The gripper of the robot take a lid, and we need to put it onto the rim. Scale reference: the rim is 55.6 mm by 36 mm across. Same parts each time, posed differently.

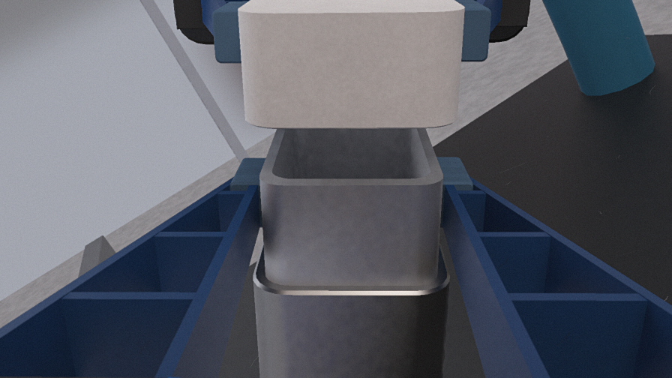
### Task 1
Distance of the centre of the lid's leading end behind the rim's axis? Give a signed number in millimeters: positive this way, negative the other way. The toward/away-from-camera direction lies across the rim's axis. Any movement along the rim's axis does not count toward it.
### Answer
0

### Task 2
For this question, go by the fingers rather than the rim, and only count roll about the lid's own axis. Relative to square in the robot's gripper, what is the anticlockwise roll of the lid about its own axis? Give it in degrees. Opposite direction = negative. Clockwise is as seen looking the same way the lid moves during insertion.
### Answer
0

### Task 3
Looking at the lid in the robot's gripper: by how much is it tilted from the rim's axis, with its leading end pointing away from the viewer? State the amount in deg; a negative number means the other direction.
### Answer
0

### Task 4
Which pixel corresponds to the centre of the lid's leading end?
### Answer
[350, 90]

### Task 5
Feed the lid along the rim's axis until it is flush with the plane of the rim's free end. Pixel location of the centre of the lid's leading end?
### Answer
[350, 140]

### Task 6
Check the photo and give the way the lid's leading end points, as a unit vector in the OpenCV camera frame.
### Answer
[0.01, 0.93, 0.38]

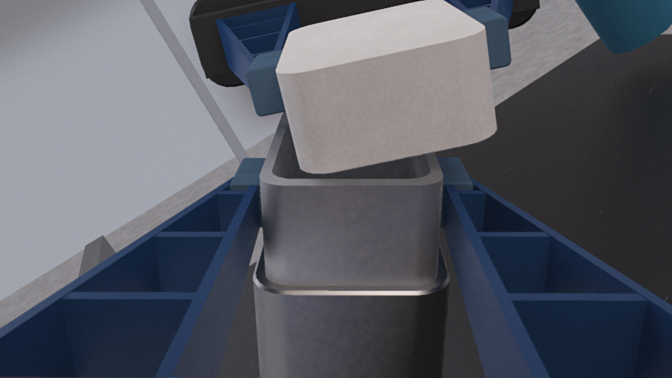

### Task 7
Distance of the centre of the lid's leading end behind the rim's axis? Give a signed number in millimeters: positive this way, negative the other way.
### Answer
5

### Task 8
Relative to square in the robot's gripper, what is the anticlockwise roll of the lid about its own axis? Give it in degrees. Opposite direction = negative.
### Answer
1

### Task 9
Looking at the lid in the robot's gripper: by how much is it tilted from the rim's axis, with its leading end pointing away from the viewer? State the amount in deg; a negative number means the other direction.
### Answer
1

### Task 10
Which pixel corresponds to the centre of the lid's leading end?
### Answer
[387, 116]

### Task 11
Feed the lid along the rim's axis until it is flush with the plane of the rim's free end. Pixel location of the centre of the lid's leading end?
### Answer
[386, 133]

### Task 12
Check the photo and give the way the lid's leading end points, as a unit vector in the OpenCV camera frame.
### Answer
[0.21, 0.90, 0.38]

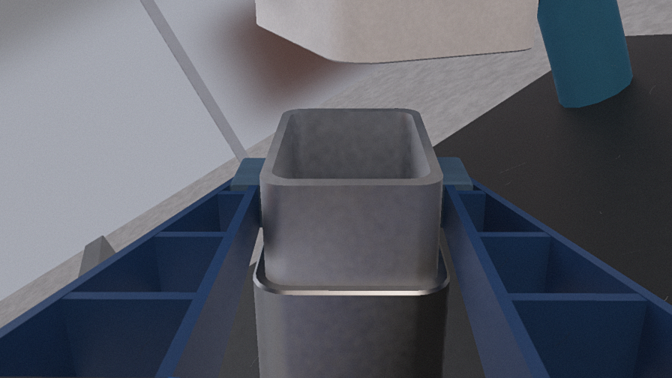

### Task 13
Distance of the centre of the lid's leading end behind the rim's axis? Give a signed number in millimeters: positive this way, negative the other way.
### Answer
-3

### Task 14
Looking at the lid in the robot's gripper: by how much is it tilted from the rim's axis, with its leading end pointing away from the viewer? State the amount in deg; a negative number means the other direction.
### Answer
0

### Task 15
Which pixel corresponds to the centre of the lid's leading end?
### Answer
[378, 33]

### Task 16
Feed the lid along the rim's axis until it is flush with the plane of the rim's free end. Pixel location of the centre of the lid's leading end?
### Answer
[376, 144]

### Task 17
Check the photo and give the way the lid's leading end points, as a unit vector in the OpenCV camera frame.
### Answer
[0.01, 0.93, 0.38]

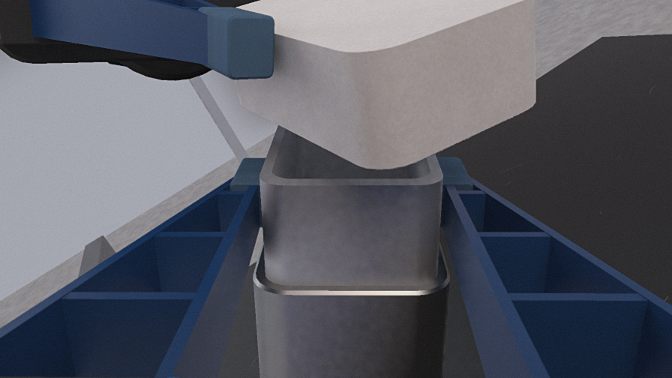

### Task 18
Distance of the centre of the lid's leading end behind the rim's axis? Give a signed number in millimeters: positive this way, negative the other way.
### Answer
-8

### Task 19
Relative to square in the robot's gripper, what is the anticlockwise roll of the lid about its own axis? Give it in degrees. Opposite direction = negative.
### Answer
3

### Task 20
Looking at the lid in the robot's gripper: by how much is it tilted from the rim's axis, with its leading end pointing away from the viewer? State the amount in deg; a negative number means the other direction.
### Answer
6

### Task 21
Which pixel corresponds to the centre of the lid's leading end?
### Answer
[373, 100]

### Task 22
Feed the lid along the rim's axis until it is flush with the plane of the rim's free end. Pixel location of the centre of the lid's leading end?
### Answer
[372, 151]

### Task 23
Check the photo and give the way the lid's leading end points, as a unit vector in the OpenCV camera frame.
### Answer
[0.16, 0.87, 0.47]

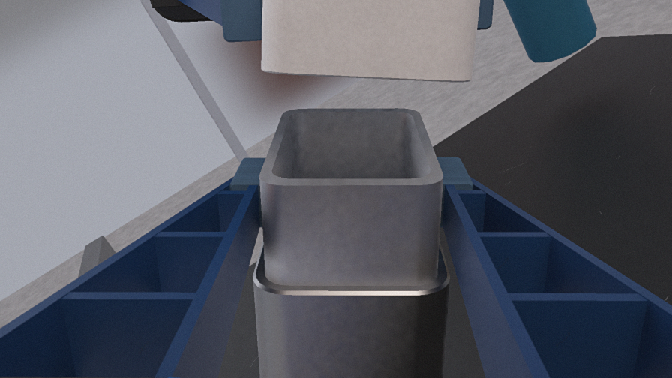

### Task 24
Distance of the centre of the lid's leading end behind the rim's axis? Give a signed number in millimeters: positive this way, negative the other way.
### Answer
3

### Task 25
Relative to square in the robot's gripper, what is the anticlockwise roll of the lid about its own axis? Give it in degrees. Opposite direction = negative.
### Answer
1

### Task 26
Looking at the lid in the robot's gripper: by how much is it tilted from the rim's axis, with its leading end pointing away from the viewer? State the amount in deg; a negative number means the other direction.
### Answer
-8

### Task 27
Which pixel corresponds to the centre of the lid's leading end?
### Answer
[353, 67]

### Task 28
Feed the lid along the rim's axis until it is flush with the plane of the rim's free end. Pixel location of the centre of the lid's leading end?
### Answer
[353, 135]

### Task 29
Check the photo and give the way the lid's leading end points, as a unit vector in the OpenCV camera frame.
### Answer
[-0.05, 0.97, 0.25]

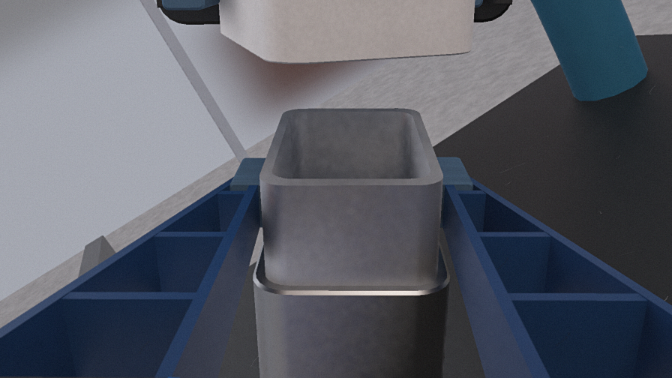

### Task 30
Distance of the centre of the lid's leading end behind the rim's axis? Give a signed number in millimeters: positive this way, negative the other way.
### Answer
0

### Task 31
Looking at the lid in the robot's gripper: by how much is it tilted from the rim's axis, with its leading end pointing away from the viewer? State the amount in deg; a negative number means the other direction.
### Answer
-2

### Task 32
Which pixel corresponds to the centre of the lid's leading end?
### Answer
[331, 40]

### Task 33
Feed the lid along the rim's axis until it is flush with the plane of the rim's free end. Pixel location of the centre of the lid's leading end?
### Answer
[332, 140]

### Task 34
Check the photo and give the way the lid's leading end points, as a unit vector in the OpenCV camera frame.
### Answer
[0.01, 0.94, 0.34]

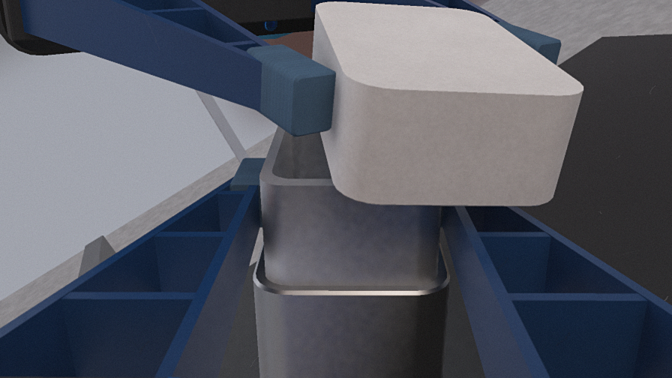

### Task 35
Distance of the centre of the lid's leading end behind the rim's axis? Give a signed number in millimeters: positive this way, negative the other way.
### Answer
-11

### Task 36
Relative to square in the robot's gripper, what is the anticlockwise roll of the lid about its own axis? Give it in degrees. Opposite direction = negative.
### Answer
-28

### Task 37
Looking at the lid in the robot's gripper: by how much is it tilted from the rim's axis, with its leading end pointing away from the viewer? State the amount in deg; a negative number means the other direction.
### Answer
6

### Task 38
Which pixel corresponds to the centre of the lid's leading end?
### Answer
[414, 134]

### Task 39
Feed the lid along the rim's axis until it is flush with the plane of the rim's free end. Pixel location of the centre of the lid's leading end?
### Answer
[413, 156]

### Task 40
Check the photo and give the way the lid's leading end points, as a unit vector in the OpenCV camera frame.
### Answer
[-0.08, 0.88, 0.47]

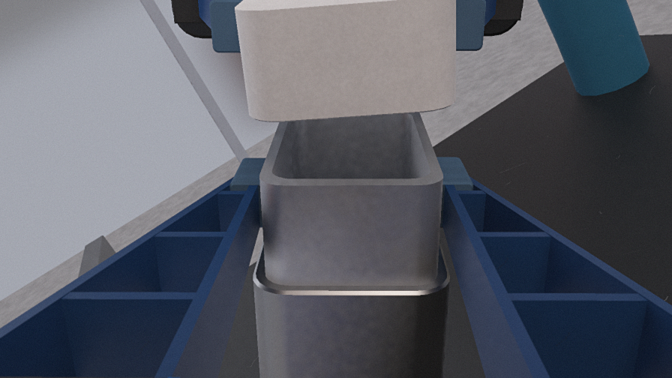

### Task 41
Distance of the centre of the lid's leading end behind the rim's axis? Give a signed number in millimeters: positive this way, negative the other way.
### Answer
4

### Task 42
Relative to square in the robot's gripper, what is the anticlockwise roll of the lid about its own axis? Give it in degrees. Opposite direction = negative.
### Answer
0

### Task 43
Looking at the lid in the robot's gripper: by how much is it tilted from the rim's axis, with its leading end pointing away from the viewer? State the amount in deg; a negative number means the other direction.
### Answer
1

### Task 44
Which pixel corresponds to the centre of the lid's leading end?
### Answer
[350, 78]

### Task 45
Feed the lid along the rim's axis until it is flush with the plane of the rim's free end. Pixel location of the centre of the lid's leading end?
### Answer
[350, 135]

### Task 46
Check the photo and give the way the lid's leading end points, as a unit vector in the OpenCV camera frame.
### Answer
[0.08, 0.91, 0.40]
